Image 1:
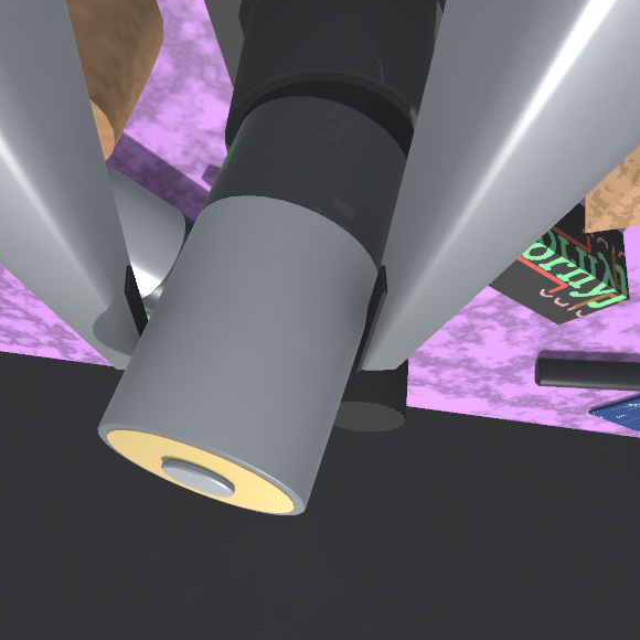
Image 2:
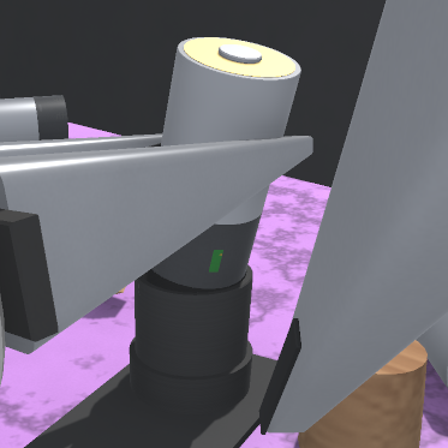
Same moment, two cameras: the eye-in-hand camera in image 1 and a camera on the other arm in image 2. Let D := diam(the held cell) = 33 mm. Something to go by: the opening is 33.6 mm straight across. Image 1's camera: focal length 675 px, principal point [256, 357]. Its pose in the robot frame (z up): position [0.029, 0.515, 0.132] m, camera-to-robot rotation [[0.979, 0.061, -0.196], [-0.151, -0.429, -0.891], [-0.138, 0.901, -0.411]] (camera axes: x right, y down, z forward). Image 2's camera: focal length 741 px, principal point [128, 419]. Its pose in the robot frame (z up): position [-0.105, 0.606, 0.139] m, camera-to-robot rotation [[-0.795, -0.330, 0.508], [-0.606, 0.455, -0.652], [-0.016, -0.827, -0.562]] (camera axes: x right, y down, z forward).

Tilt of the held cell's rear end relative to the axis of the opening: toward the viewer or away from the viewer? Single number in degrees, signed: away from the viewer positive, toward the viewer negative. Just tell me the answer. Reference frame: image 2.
-7

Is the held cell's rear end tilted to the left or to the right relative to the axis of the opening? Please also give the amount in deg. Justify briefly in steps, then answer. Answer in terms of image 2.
Tip at [194, 260]
50 mm back along its center line: [230, 99]
If it were straight, that would be at [200, 90]
The difference has a component of 29.5 px to the right
At about 3.66 px/mm, that's 29.5 / 3.66 = 8.1 mm
Its rear end leans asin(8.1 / 50) = 9° that way, so its tip points to the left
Answer: 9° right
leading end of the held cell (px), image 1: [322, 166]
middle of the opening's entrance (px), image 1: [324, 152]
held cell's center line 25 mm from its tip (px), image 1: [278, 277]
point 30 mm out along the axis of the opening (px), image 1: [307, 291]
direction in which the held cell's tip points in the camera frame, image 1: [0.34, -0.86, 0.38]
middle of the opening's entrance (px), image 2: [193, 270]
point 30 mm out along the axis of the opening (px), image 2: [196, 175]
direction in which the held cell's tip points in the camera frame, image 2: [-0.13, 0.73, 0.67]
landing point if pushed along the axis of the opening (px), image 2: [194, 270]
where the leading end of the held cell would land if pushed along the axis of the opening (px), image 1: [324, 152]

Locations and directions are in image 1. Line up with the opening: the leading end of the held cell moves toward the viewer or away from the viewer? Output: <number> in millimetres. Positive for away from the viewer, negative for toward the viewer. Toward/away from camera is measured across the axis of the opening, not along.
-0.1
